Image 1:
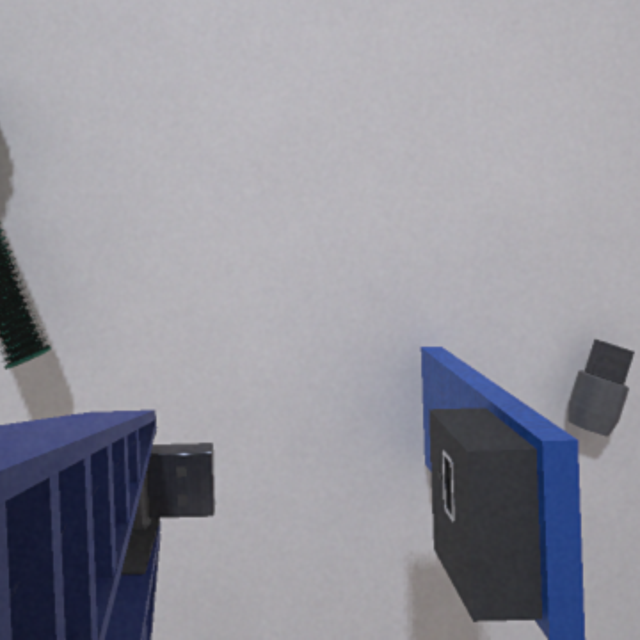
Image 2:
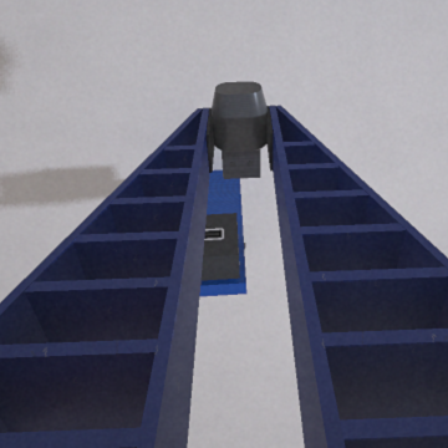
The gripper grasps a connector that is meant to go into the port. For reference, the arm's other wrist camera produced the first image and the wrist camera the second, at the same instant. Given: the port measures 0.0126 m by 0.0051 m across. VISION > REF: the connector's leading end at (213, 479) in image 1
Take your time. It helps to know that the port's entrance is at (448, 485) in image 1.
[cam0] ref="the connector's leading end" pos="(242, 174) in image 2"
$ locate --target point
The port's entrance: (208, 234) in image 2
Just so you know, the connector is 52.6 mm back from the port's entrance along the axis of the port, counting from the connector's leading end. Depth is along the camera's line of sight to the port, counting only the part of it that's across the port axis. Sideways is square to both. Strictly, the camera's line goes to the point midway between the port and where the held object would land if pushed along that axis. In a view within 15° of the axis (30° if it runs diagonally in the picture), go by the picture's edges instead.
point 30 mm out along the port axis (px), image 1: (320, 489)
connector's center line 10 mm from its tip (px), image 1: (160, 480)
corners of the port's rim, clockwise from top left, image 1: (443, 454), (451, 463), (453, 518), (445, 506)
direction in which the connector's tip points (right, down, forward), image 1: [1.00, -0.03, 0.00]
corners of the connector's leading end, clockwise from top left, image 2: (223, 171), (260, 170), (261, 178), (223, 179)
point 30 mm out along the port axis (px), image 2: (202, 180)
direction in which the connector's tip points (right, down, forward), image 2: [0.03, 0.84, 0.54]
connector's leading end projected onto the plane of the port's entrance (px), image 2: (246, 283)
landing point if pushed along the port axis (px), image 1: (497, 470)

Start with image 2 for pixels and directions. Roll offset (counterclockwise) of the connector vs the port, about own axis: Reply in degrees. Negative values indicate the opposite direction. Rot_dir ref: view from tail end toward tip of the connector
-2

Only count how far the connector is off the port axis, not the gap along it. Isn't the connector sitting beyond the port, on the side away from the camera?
No

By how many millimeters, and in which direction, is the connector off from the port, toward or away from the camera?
29.1 mm toward the camera

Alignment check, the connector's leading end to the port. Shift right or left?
left

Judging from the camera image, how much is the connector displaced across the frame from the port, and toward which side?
14.4 mm toward the right
